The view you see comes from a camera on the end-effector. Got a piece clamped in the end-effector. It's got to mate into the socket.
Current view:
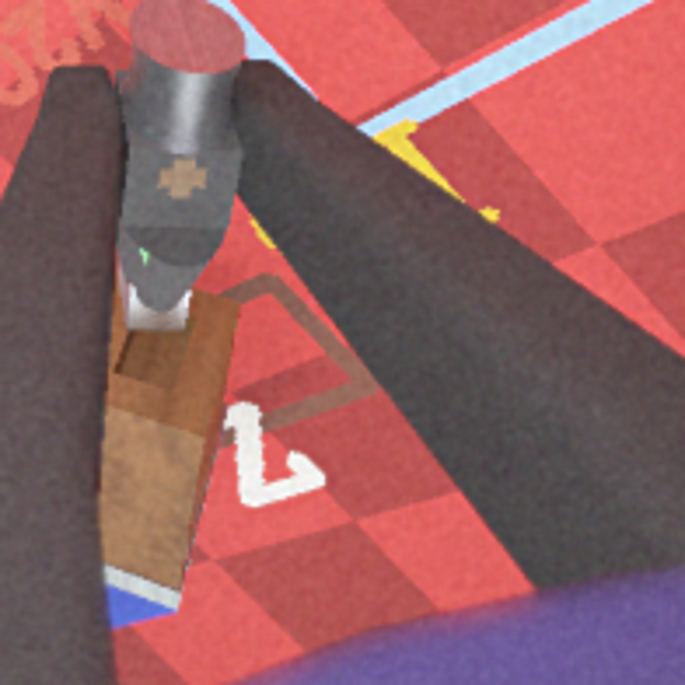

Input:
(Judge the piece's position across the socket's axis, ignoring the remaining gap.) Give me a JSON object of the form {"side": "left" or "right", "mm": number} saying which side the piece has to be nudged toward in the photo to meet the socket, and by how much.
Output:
{"side": "right", "mm": 1.9}
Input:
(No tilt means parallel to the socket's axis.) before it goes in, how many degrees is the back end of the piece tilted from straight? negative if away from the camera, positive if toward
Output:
-2°
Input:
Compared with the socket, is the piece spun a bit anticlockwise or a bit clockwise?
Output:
anticlockwise
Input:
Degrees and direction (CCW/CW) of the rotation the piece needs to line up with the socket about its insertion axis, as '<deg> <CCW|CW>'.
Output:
22 CW
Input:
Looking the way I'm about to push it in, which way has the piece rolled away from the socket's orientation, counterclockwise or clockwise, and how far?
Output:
Counterclockwise, 22°.
